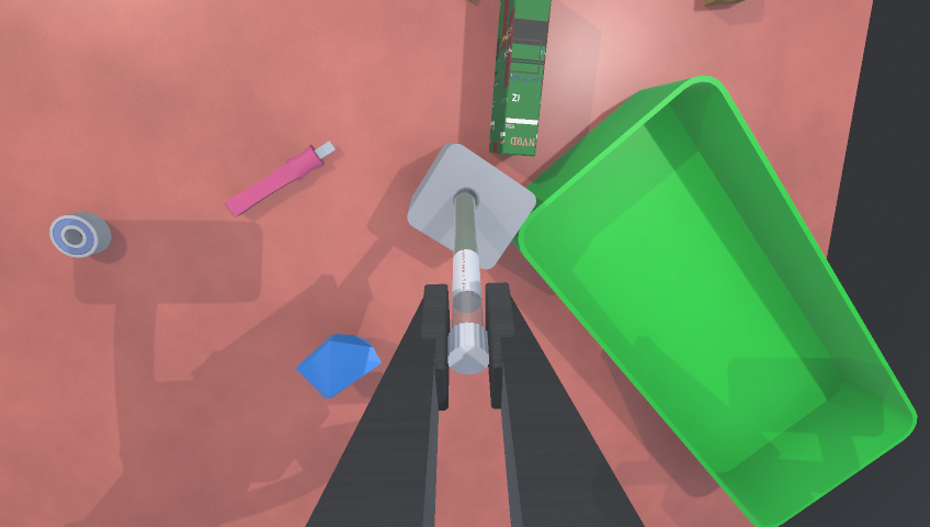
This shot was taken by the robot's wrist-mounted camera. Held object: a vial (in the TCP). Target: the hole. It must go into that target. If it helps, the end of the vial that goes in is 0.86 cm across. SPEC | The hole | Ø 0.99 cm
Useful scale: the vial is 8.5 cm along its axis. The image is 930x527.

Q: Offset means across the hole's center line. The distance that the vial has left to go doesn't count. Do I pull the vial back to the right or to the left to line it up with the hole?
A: right

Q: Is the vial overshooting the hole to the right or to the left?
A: left

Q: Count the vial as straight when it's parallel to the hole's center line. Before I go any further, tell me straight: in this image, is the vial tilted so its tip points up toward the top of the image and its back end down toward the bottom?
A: Yes

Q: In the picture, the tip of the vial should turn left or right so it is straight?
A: left

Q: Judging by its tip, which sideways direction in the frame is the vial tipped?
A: Right
